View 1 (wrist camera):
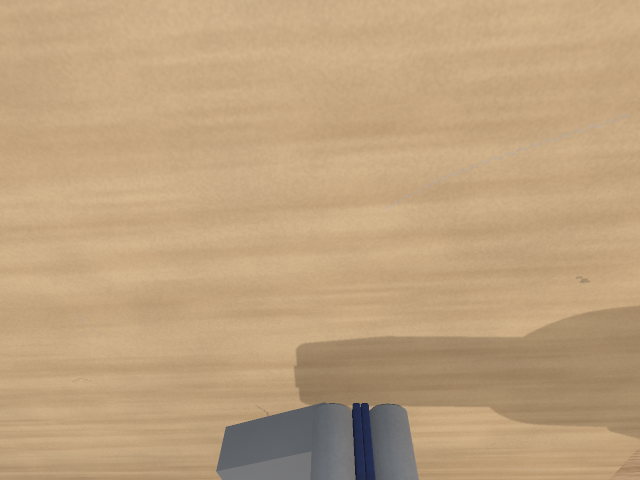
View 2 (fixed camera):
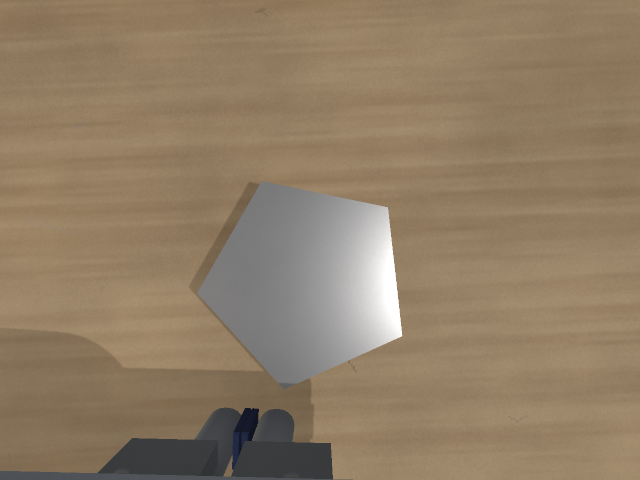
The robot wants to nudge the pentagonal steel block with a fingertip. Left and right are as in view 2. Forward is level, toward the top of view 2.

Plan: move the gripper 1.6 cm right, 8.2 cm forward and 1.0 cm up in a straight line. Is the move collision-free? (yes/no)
no
